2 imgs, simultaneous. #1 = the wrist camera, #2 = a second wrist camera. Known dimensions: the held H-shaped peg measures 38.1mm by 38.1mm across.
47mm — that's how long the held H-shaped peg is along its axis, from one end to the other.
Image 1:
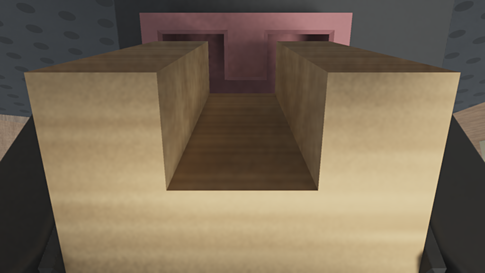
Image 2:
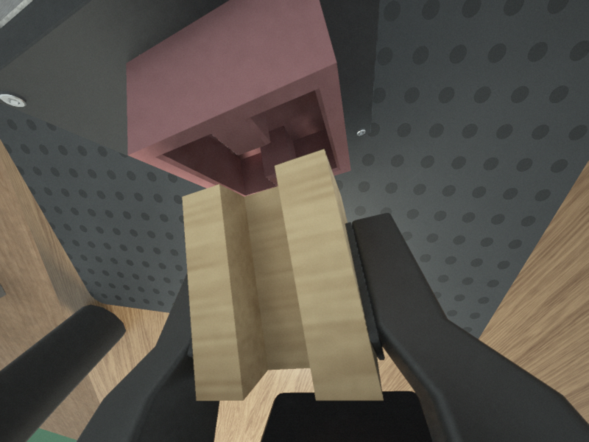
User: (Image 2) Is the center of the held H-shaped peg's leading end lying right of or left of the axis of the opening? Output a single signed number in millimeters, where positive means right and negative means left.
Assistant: 1.1
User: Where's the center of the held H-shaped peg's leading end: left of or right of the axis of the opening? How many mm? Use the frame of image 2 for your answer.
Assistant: right, 1.1 mm
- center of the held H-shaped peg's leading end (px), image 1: (242, 124)
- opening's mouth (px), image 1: (245, 115)
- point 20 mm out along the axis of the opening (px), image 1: (246, 140)
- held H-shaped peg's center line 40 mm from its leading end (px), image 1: (242, 219)
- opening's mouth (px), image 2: (267, 164)
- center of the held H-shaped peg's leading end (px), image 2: (276, 196)
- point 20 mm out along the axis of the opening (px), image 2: (277, 223)
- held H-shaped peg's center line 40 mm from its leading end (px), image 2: (299, 329)
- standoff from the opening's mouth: 11.1 mm
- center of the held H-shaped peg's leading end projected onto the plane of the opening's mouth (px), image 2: (271, 165)
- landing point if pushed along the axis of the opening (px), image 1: (242, 112)
